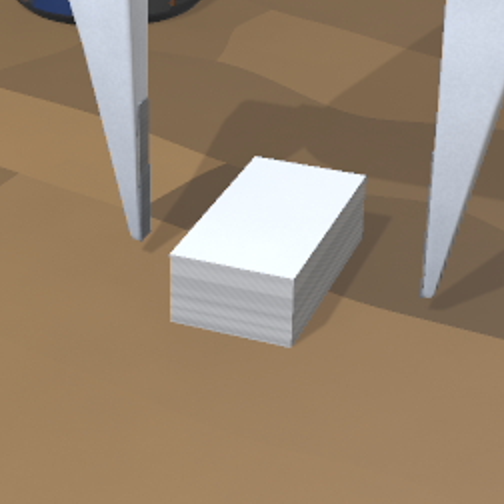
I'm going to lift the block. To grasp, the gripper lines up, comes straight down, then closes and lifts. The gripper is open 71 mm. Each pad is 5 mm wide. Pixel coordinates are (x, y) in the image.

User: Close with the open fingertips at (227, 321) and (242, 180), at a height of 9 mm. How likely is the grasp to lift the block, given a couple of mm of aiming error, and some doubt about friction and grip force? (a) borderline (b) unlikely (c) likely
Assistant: b
